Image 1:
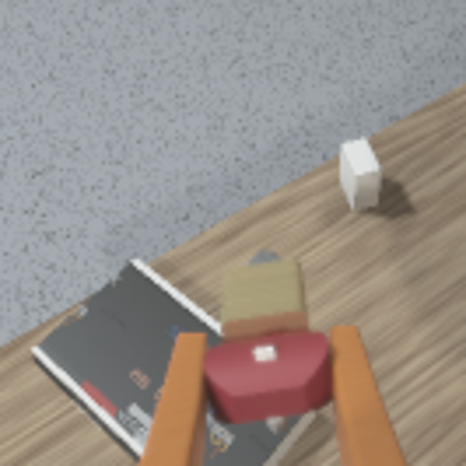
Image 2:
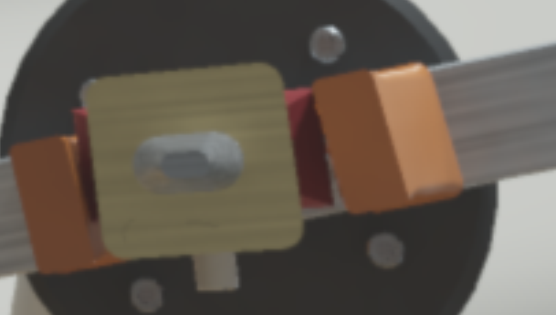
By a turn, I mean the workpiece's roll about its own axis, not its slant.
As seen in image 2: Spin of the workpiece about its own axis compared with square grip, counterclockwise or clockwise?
clockwise

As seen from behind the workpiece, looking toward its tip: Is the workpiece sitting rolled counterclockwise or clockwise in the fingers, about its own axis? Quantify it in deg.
7 degrees counterclockwise

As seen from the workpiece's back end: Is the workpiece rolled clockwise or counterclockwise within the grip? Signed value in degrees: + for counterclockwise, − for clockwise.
+7
